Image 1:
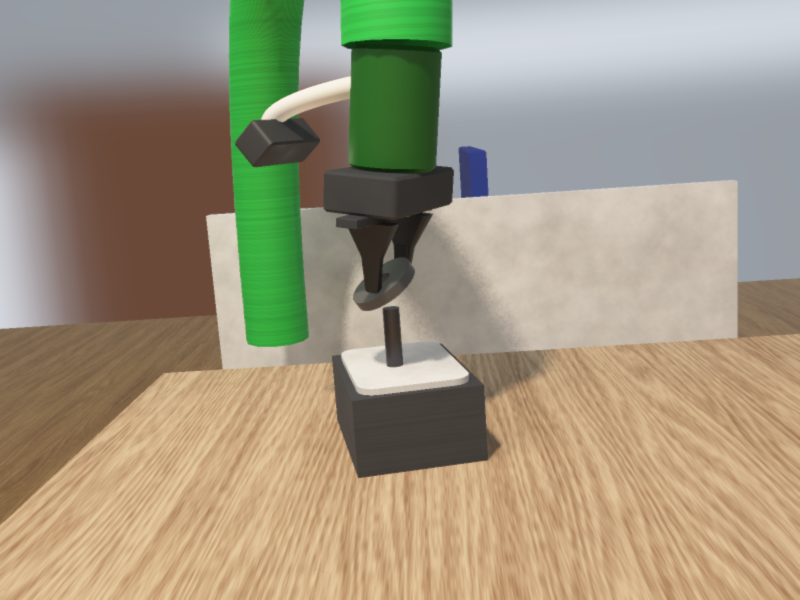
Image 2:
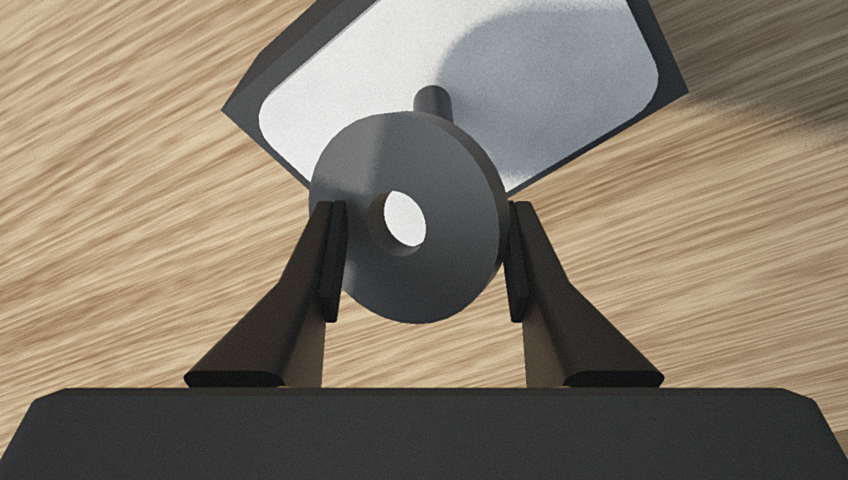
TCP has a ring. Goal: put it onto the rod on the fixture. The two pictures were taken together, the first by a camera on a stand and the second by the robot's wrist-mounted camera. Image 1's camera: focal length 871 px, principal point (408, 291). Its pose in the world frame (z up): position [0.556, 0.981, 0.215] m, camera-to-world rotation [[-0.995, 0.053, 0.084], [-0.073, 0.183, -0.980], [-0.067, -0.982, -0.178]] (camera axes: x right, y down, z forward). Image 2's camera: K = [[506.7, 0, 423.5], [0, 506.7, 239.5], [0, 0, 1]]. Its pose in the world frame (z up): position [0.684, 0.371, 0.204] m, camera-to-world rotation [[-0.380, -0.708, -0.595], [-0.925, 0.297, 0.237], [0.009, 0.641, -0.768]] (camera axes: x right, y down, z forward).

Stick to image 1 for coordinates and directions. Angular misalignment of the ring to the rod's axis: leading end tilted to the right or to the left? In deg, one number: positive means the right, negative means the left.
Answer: 30
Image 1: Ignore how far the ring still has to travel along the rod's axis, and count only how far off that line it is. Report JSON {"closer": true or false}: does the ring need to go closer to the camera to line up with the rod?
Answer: {"closer": false}
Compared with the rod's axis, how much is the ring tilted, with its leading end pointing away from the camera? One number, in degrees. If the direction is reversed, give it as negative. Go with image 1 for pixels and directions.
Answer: 16
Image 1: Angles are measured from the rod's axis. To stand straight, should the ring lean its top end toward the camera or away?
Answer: away
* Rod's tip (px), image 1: (390, 307)
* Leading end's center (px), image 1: (386, 288)
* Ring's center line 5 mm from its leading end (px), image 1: (382, 282)
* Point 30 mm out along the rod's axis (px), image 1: (387, 265)
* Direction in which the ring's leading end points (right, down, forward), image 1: [0.55, 0.74, 0.39]
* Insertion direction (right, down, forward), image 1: [0.07, 0.98, 0.18]
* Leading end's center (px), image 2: (411, 215)
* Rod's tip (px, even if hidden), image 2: (435, 175)
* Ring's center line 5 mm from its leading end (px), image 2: (401, 221)
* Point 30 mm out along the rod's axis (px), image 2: (439, 255)
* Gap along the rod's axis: 1.5 cm
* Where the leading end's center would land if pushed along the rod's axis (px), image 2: (412, 179)
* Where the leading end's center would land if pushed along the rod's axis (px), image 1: (388, 309)
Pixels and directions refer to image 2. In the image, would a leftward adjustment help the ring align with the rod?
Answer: No
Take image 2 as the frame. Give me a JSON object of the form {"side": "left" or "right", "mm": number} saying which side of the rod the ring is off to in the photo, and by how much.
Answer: {"side": "left", "mm": 6}
